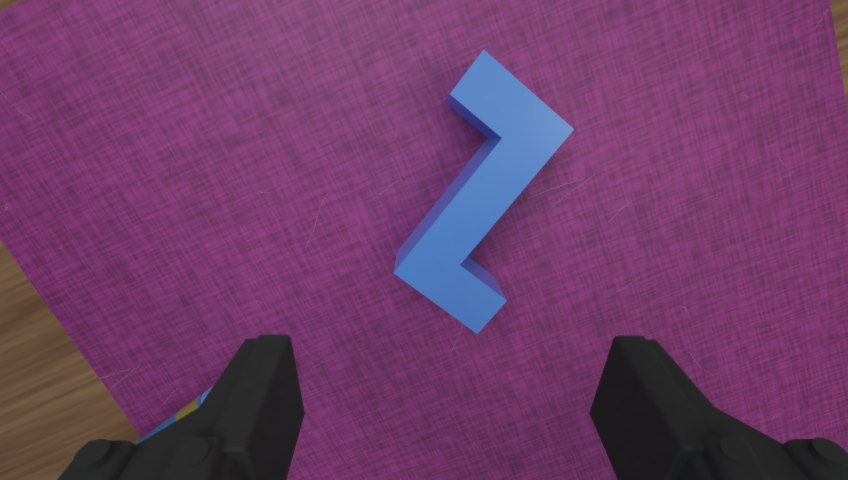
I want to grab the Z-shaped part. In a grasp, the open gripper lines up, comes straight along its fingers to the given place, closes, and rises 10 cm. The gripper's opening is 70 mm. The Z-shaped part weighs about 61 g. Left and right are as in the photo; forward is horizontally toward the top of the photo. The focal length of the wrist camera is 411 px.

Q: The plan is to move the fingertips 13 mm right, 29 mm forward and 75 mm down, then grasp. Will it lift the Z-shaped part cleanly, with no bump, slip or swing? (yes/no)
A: yes

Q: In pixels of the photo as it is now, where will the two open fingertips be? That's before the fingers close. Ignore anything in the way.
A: (378, 201) and (557, 202)
